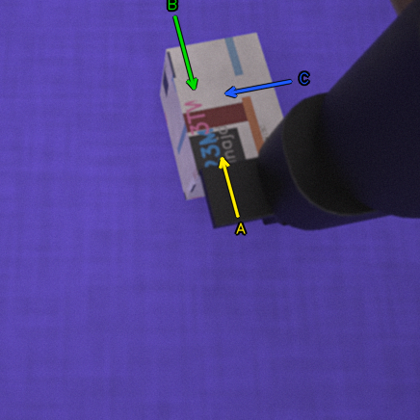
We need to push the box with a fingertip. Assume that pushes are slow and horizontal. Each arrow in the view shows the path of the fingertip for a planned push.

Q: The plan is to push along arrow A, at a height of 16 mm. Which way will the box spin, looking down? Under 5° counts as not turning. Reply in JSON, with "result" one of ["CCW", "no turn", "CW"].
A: {"result": "no turn"}
